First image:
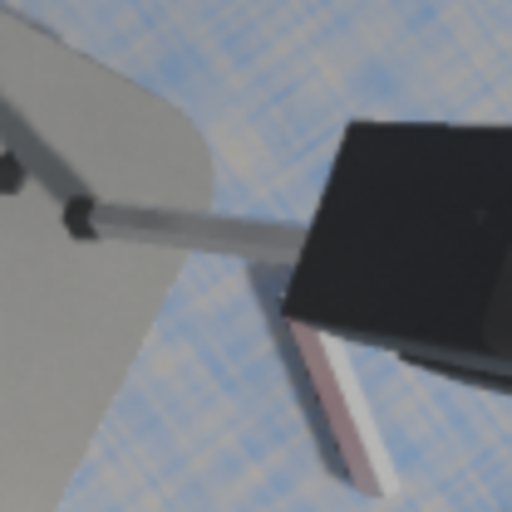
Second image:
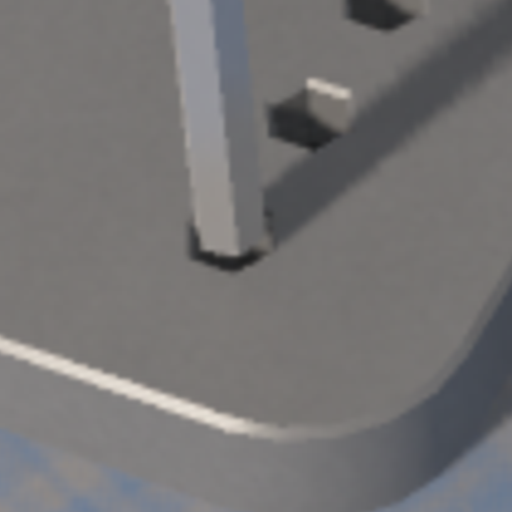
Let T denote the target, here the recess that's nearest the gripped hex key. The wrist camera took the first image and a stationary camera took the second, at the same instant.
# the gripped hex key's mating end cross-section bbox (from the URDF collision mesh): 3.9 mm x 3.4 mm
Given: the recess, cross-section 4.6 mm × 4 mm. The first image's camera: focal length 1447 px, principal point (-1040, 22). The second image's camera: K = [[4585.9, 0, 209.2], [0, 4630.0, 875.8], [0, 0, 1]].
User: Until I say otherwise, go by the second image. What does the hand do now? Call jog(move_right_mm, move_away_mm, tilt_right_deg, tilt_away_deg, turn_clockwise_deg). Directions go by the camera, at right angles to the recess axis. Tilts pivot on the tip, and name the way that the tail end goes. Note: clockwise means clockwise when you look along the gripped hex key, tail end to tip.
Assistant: jog(0.0, 1.0, 0, 0, 9)
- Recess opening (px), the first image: (85, 217)
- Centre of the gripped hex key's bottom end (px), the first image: (105, 218)
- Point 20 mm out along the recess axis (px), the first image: (271, 241)
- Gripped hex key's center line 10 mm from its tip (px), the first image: (193, 229)
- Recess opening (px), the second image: (232, 235)
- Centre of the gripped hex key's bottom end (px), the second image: (231, 232)
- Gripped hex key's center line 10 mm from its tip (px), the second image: (216, 97)
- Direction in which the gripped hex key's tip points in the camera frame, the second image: [0.08, 0.56, 0.83]
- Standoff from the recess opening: 1.3 mm
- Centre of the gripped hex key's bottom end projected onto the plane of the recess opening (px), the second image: (233, 249)
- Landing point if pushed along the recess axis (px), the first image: (94, 217)
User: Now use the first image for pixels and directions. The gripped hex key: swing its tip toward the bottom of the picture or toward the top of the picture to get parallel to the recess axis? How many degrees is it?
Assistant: 0.0°
